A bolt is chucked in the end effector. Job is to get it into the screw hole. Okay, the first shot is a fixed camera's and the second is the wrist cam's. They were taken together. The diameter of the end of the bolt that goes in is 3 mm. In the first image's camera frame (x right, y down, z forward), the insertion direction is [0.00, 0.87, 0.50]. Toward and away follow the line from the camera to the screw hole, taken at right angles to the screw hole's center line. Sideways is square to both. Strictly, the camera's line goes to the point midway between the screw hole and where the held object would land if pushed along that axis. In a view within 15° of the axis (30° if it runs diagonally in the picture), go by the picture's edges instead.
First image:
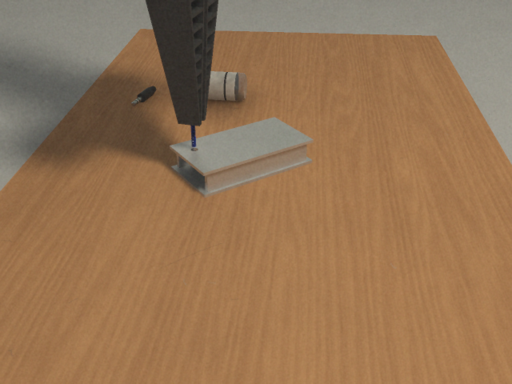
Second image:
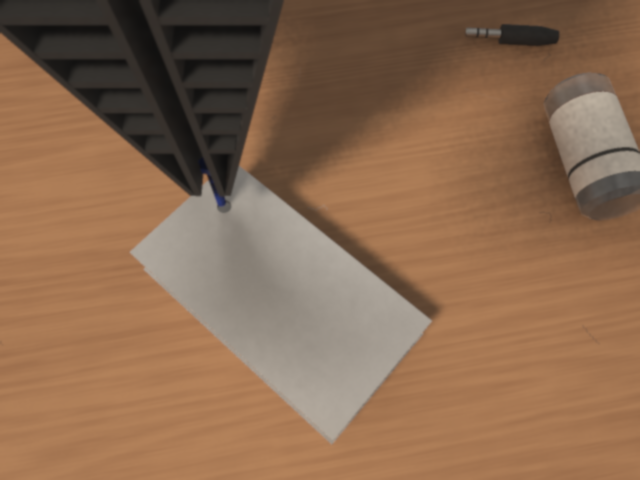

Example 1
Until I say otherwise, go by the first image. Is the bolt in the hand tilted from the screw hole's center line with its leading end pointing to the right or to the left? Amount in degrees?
0°
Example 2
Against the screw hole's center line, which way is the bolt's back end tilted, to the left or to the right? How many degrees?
0°
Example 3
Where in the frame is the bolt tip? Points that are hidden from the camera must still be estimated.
(194, 146)
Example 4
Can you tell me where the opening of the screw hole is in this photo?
(194, 149)
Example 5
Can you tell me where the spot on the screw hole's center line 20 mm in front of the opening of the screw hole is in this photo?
(192, 120)
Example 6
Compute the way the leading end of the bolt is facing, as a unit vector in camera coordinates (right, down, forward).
[0.00, 0.87, 0.50]
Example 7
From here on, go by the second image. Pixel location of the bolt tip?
(221, 202)
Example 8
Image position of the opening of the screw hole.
(224, 206)
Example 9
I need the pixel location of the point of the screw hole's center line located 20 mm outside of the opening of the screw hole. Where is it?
(213, 174)
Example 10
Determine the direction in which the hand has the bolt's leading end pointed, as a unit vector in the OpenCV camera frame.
[0.00, 0.40, 0.92]
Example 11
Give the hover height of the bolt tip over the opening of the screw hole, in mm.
2.5 mm
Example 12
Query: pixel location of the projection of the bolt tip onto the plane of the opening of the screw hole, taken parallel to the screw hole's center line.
(222, 206)
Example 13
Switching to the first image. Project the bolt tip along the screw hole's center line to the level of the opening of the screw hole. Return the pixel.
(194, 149)
